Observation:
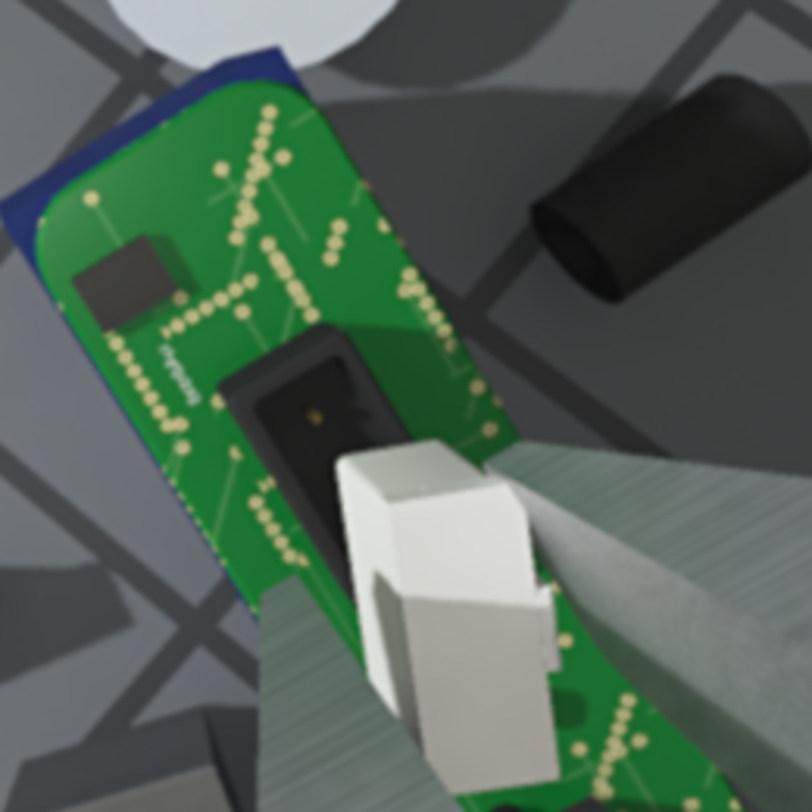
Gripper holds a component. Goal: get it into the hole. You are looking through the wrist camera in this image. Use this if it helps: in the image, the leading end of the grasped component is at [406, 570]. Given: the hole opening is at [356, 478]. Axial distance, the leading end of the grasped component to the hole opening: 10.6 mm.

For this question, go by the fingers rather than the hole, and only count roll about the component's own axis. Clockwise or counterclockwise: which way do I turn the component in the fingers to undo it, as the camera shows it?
counterclockwise

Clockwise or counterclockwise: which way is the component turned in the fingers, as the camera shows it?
clockwise

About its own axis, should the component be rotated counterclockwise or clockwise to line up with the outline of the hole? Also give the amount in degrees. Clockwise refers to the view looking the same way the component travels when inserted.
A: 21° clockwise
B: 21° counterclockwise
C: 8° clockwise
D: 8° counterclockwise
B

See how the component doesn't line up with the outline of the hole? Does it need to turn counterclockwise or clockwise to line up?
counterclockwise

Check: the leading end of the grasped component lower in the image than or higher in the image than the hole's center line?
Lower

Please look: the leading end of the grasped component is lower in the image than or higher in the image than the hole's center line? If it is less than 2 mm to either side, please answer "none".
Lower

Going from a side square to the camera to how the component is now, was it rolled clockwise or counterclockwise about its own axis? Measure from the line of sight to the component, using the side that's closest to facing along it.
Clockwise

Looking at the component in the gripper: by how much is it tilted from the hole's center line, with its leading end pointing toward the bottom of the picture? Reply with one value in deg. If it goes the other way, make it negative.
-2

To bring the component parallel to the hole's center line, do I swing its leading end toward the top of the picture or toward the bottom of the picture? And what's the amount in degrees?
Down, 2°

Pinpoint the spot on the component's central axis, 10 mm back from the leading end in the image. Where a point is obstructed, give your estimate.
[452, 618]

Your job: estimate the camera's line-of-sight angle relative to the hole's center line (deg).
22°

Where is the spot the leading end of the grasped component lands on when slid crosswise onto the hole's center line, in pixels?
[394, 513]

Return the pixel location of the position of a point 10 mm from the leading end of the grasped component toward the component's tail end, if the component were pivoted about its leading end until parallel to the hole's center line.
[451, 615]

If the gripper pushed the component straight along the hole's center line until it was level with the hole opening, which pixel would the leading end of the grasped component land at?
[368, 530]
